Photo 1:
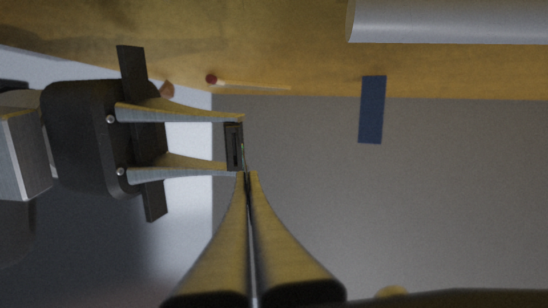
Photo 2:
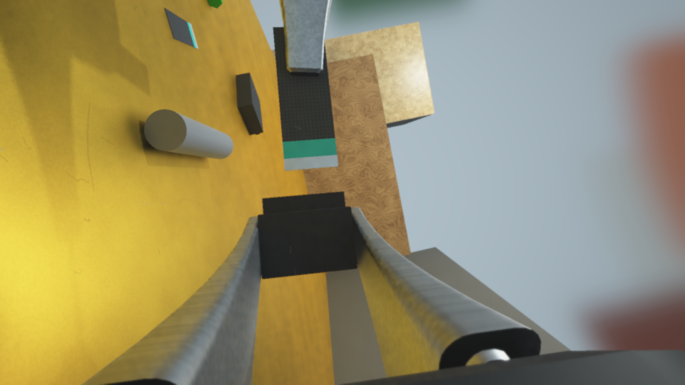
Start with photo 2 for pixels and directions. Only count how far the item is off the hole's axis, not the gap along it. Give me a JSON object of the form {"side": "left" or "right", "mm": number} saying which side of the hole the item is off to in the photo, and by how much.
{"side": "right", "mm": 3.4}
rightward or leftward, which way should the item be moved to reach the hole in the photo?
leftward
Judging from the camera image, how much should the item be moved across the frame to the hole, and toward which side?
3.4 mm toward the left
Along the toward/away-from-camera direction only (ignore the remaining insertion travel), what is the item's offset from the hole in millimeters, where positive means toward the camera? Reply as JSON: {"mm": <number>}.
{"mm": -4.3}
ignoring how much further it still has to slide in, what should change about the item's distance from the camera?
make it closer
